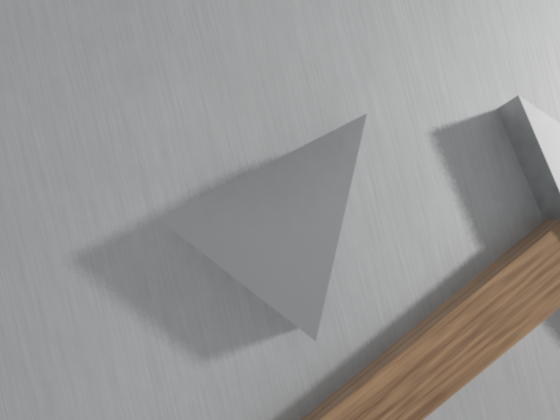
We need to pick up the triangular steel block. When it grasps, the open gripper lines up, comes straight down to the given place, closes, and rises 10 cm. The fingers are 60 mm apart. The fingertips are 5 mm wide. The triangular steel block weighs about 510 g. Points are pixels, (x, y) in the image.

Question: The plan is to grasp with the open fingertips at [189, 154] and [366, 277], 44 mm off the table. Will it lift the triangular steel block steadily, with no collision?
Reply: No
